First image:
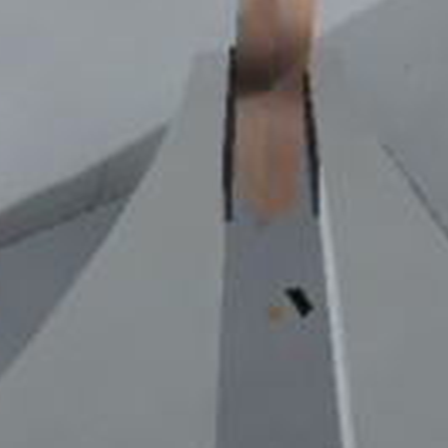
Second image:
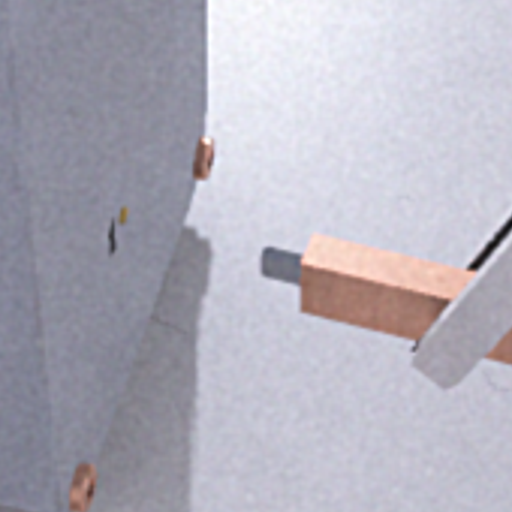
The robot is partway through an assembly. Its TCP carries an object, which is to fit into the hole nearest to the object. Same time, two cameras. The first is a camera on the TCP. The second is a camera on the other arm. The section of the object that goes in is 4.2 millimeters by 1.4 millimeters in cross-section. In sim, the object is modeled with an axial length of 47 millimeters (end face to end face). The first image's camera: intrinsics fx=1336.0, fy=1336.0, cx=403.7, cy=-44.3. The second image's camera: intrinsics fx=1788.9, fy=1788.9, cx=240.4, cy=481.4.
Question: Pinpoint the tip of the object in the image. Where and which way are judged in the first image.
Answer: [257, 220]
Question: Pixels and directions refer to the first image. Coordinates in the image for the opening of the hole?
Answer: [300, 300]
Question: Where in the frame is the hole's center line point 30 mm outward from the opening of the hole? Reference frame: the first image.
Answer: [299, 154]
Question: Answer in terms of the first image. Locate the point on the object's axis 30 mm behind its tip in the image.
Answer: [272, 46]
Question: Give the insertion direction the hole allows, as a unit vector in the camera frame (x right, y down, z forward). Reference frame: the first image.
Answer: [-0.05, 0.74, 0.67]
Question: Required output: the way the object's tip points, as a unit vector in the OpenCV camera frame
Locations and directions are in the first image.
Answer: [-0.12, 0.76, 0.64]
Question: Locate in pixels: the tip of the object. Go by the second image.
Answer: [261, 262]
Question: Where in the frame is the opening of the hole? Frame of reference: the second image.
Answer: [112, 239]
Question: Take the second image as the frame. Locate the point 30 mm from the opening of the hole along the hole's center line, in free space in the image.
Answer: [379, 289]
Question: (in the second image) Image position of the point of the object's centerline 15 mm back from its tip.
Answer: [390, 293]
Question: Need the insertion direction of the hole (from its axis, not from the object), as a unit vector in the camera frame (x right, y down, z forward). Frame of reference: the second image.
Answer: [-0.97, -0.20, 0.13]
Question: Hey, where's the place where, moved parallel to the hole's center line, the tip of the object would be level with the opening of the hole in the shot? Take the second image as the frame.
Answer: [123, 236]
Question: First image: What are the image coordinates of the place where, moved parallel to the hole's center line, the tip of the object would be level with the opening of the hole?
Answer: [260, 294]
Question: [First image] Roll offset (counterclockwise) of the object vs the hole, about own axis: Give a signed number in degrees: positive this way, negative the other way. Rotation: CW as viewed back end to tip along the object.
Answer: 1
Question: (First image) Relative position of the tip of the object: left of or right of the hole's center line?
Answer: left
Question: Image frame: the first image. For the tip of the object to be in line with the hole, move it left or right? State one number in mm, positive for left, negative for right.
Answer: -5
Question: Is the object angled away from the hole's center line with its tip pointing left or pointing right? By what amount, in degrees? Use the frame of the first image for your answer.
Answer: left, 5°
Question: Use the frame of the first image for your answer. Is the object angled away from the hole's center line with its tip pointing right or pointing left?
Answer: left
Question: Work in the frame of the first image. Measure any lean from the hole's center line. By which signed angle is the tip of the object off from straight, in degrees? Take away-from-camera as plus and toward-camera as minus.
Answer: -2°
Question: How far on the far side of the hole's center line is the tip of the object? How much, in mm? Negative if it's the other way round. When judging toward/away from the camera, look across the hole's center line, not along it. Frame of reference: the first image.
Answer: 1
